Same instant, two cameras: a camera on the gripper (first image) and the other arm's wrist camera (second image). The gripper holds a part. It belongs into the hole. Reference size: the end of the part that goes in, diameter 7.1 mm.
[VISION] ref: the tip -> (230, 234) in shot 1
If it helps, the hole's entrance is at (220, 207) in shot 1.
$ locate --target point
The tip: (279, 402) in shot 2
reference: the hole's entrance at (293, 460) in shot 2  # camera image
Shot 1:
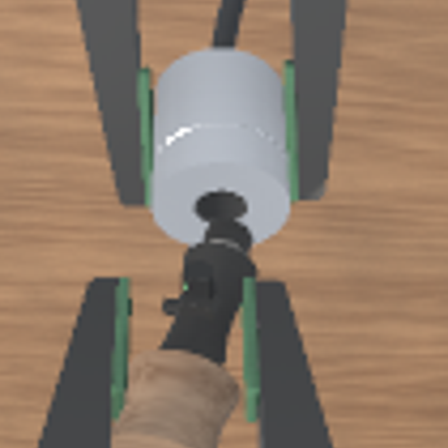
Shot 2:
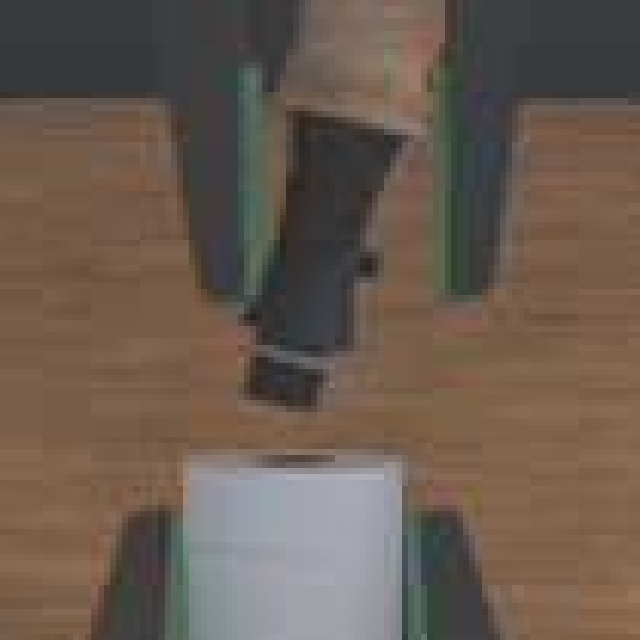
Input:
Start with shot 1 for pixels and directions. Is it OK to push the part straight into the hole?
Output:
Not yet. Swing the part's tail end 14 degrees right, pivoting on its tip. Move the part 1.3 mm left and 0.8 mm away from the camera. Then push it straight in.
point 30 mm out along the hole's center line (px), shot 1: (222, 380)
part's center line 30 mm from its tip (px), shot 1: (177, 404)
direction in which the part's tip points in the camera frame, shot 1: [0.26, -0.70, 0.67]
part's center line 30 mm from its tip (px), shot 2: (356, 89)
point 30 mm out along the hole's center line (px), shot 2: (293, 140)
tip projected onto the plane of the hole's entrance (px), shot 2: (279, 461)
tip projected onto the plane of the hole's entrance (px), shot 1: (229, 204)
